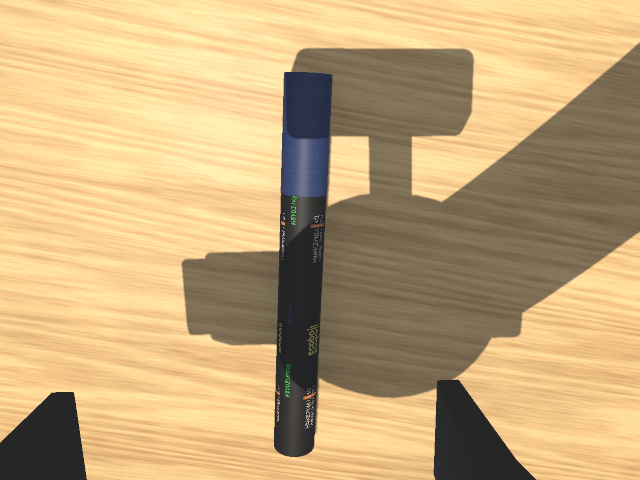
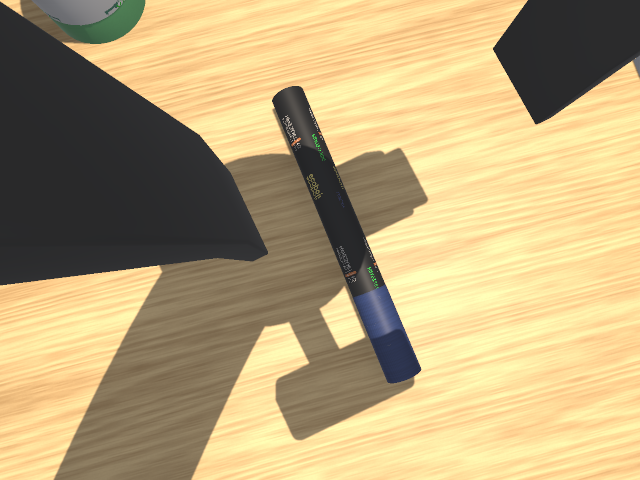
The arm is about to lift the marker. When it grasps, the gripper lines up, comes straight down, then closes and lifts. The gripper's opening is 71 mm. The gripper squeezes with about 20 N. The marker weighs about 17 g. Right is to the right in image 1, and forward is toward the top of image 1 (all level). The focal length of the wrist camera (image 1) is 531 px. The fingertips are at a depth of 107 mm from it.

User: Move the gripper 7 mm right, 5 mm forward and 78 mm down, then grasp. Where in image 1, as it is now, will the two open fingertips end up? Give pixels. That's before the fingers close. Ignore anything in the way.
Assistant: (195, 287) and (403, 282)

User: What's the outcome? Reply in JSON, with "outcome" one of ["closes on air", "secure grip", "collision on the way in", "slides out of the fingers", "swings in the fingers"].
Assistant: {"outcome": "closes on air"}

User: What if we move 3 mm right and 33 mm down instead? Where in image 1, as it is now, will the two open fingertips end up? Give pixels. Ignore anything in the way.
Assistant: (143, 364) and (416, 356)

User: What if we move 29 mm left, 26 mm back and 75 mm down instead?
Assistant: (92, 376) and (298, 370)
